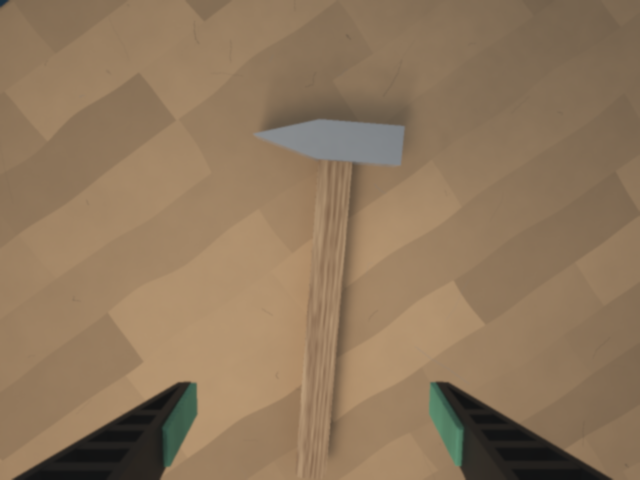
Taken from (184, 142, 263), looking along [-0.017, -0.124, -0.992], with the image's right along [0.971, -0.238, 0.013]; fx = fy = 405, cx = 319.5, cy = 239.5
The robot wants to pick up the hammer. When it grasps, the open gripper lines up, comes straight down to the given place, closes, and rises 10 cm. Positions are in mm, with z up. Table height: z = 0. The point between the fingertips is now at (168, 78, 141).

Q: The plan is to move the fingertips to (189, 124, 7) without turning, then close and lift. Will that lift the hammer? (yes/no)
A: yes

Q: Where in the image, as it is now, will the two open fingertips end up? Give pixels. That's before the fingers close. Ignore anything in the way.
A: (271, 215) and (388, 216)

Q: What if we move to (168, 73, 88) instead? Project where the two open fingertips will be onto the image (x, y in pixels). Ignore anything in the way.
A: (234, 348) and (398, 348)

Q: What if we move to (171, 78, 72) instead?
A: (245, 323) and (396, 323)
